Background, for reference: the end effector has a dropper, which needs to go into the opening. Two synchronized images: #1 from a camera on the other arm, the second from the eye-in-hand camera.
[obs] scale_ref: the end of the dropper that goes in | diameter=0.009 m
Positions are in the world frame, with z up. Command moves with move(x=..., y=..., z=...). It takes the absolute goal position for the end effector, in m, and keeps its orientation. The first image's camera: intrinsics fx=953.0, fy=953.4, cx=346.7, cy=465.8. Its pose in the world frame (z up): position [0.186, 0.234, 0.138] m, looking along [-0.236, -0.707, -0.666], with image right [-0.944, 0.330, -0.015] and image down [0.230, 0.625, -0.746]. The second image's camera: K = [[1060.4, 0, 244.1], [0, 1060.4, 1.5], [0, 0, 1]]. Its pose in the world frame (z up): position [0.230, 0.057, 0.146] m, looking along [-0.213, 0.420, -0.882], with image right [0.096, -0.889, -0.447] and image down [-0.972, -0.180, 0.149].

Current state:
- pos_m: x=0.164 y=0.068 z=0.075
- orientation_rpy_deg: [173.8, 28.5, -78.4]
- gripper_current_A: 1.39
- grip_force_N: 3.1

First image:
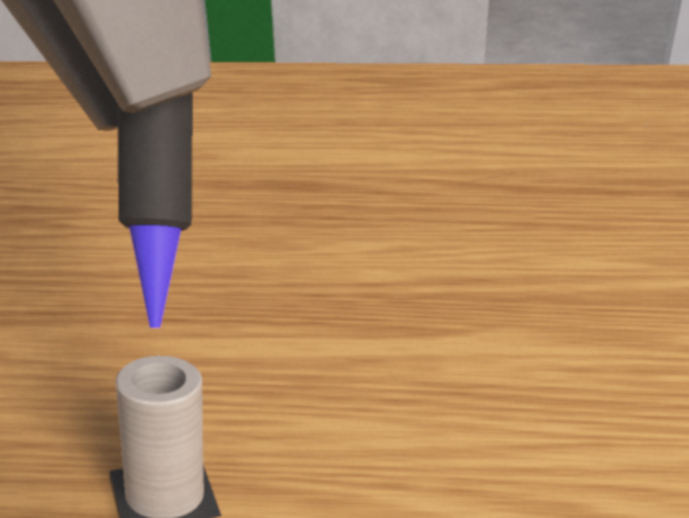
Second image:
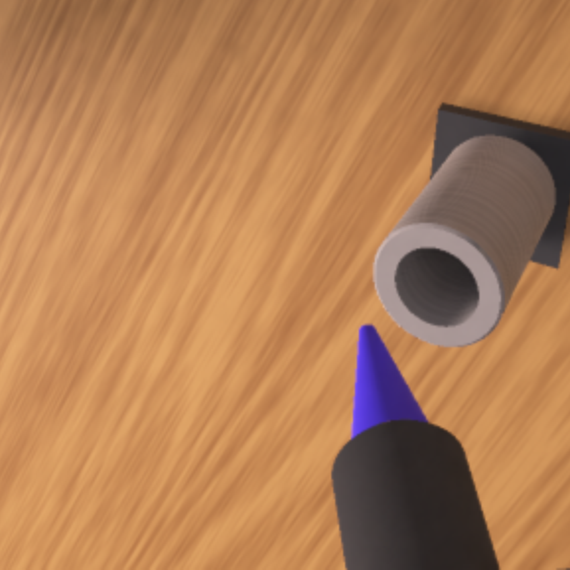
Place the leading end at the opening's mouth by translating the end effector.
move(x=0.165, y=0.064, z=0.061)
